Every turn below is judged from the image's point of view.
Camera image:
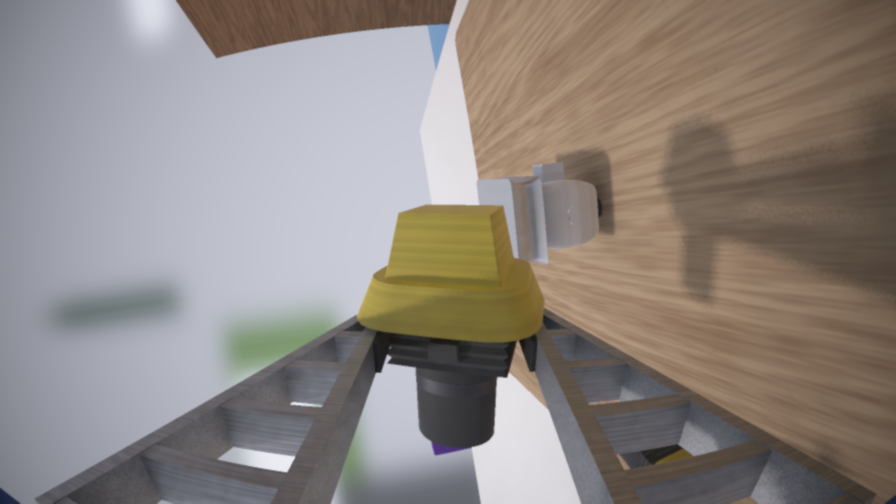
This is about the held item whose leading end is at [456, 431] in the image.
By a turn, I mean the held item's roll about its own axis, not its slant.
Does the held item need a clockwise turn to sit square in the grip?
No
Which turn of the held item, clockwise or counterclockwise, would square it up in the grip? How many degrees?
14.5° counterclockwise
